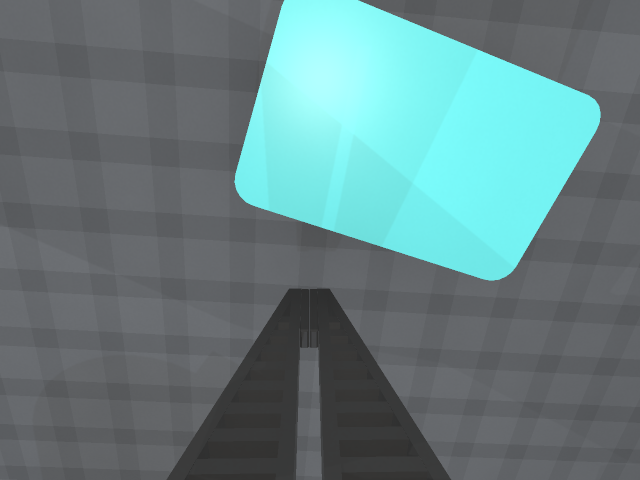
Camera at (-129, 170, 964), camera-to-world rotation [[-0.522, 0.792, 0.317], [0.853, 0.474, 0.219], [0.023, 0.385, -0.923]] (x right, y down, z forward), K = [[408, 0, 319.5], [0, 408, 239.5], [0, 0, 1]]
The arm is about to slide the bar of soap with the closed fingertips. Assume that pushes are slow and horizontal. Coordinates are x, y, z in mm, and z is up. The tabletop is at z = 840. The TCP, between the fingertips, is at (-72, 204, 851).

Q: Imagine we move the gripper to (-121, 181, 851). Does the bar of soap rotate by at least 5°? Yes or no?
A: Yes

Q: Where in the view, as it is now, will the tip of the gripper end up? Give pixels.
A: (331, 120)

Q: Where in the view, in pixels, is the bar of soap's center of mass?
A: (403, 144)

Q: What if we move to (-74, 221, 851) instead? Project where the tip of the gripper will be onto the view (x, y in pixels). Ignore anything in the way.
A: (358, 314)
